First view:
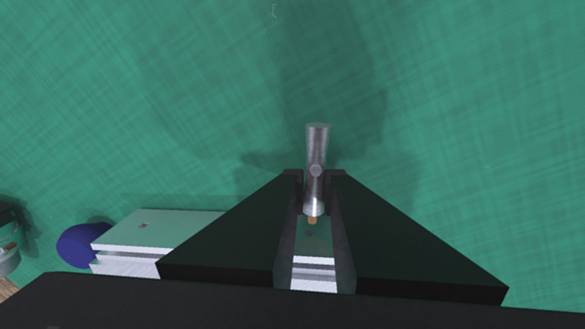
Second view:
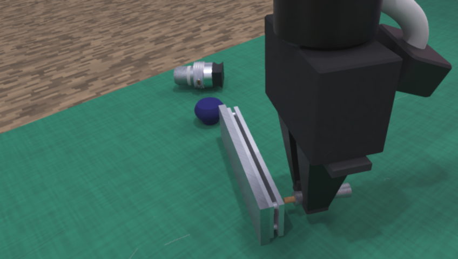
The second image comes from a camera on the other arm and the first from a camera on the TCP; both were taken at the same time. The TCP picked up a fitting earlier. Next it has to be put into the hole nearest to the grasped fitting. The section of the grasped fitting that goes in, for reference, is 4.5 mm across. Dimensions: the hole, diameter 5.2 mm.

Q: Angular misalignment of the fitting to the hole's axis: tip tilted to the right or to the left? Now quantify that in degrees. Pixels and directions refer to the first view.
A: 3.1 degrees left
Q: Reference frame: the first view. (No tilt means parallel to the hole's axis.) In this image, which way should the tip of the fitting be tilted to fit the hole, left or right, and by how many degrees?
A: Right, 3.1 degrees
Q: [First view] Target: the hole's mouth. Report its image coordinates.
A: (309, 232)
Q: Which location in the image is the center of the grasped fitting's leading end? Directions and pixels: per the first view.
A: (312, 221)
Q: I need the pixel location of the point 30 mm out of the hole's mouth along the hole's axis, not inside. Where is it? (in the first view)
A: (309, 182)
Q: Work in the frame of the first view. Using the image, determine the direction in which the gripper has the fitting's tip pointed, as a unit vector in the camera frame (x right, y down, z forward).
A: [-0.01, 0.93, 0.37]
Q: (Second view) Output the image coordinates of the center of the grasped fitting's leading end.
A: (284, 200)
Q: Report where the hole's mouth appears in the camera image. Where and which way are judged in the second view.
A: (274, 200)
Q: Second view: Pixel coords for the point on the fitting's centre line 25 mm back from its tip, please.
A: (316, 195)
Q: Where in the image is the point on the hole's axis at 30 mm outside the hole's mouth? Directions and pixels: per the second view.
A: (312, 192)
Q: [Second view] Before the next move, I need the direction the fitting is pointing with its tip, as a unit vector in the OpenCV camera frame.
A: [-0.98, 0.14, -0.10]
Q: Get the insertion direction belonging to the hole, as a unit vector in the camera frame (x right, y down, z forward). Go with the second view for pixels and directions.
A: [-0.97, 0.17, -0.15]
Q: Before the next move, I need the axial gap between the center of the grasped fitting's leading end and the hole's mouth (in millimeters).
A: 6.8
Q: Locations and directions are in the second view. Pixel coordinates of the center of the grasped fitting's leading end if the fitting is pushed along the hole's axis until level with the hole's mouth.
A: (275, 202)
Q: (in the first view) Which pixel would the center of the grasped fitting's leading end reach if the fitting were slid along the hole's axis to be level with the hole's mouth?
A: (312, 232)
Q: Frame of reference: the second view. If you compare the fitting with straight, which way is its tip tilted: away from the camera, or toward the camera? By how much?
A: Away from the camera, 2.0 degrees
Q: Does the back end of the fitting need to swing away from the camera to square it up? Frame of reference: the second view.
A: Yes
